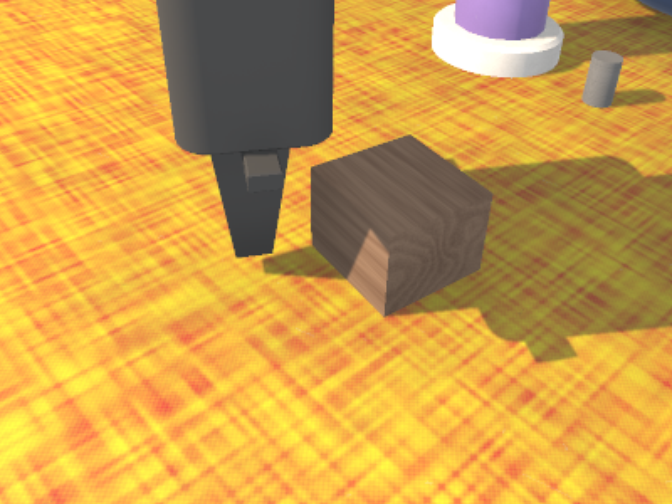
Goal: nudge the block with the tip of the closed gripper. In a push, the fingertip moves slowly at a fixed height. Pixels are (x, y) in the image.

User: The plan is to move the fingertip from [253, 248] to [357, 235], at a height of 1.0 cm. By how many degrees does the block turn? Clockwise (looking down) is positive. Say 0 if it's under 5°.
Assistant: 22
